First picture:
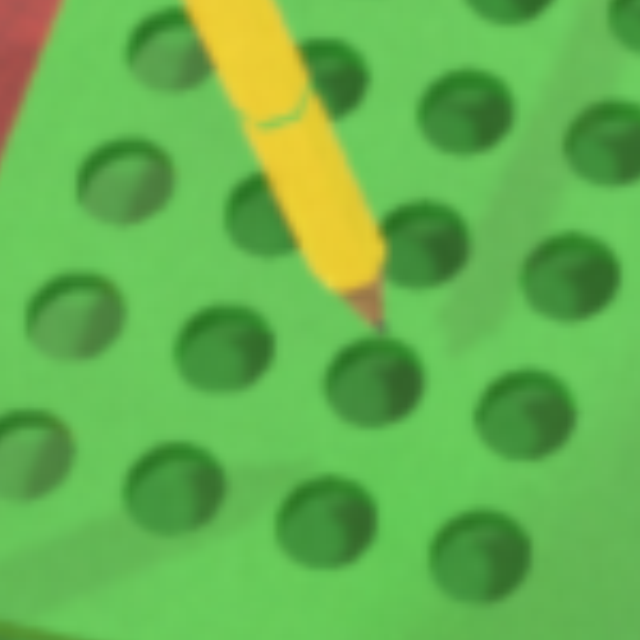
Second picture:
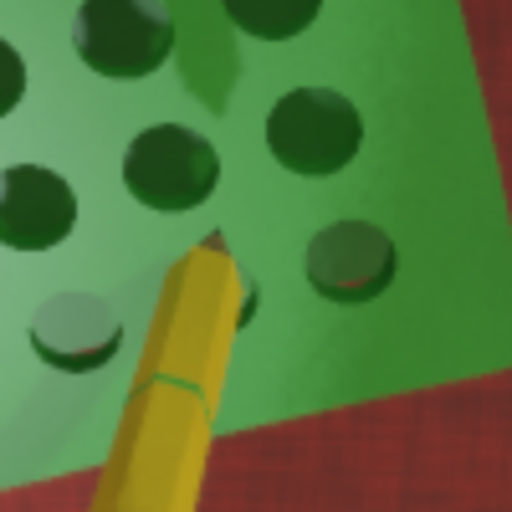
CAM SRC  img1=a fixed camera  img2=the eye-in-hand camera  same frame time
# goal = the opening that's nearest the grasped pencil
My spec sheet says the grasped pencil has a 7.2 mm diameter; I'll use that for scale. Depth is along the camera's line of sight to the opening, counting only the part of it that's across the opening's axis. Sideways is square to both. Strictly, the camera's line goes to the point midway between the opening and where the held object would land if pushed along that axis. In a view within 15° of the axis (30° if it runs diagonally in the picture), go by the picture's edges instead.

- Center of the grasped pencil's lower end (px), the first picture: [382, 331]
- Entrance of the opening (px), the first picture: [374, 381]
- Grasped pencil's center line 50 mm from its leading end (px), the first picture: [242, 29]
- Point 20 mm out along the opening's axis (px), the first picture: [352, 290]
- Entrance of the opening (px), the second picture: [170, 168]
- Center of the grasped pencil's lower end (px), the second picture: [217, 232]
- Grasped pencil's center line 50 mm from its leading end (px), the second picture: [150, 480]
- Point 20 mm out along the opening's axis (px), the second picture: [188, 245]
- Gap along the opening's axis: 15 mm
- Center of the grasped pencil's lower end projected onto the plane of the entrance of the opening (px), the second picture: [201, 173]
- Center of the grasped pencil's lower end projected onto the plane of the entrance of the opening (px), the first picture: [398, 400]
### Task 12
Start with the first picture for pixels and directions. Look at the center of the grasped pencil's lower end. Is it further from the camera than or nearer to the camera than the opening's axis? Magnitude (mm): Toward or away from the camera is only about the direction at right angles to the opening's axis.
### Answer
Nearer, 3 mm
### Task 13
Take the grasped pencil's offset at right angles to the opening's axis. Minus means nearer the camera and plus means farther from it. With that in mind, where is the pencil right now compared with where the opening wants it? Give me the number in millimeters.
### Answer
-3 mm
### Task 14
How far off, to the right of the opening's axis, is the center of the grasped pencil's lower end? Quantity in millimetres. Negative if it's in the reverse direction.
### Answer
+2
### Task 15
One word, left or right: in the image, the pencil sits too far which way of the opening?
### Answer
right
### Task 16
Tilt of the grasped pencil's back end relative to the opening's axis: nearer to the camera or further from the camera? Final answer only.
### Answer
Further
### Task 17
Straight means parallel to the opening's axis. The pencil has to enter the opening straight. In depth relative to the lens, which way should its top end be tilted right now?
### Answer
Toward the lens
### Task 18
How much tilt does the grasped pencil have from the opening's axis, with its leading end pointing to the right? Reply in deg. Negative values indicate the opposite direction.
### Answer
+7
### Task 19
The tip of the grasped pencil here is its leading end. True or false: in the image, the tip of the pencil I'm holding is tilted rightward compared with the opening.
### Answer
True
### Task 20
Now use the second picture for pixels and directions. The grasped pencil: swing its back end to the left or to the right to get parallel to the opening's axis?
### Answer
Right
